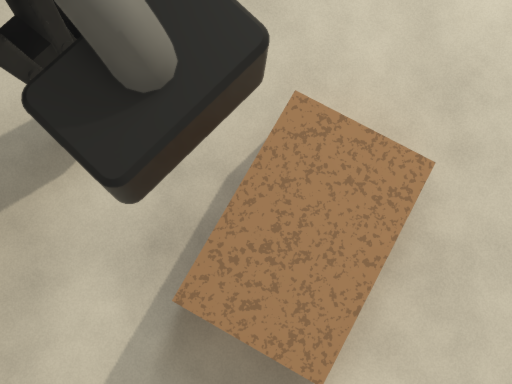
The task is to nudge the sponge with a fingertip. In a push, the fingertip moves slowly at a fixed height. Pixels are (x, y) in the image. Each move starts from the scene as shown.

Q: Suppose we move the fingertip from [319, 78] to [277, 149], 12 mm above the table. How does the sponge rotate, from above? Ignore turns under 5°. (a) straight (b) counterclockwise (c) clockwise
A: b

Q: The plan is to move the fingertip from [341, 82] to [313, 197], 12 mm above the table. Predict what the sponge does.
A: It slides along with almost no turn.

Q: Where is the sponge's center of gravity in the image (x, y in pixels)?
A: [304, 235]
